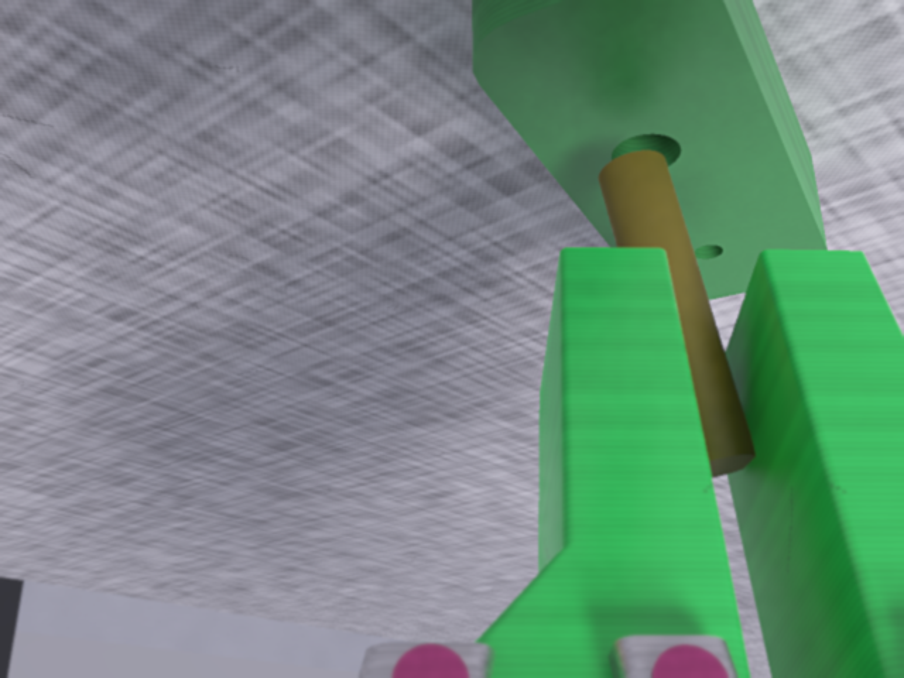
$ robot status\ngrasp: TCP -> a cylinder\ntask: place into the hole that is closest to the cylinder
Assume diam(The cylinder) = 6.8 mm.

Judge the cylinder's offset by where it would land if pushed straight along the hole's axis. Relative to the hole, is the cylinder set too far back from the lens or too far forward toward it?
Too far forward toward the lens, 5.1 mm.

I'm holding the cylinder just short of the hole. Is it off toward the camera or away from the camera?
It's off toward the camera.

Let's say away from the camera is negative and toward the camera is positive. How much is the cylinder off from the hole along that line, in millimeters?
+5.1 mm

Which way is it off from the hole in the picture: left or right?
Left

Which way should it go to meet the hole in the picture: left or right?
Right

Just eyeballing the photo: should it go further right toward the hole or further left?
It should go further right.

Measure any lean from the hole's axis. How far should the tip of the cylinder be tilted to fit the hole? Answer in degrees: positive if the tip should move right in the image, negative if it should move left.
+10°

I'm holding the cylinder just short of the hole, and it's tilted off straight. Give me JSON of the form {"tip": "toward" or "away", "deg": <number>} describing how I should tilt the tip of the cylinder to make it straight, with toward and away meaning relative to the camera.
{"tip": "away", "deg": 3}

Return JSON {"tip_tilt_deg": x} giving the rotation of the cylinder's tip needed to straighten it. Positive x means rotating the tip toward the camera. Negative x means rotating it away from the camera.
{"tip_tilt_deg": -3}
